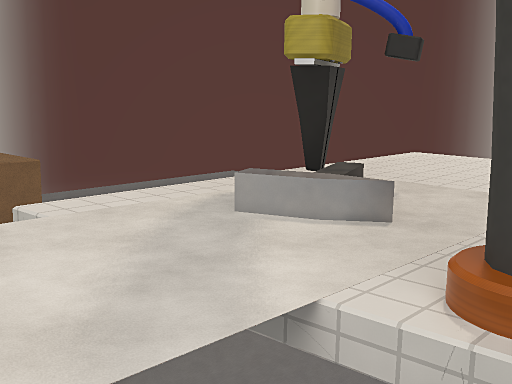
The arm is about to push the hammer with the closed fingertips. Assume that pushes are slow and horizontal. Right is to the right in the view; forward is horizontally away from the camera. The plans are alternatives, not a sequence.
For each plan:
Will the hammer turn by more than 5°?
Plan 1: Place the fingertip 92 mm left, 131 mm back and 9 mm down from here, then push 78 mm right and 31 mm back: No.
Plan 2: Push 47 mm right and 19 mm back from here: Yes.
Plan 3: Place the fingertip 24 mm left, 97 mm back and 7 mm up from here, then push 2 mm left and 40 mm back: Yes.
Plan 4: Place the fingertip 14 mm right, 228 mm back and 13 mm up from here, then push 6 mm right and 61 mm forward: Yes.
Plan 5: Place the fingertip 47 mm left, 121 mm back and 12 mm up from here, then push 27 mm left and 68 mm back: Yes.
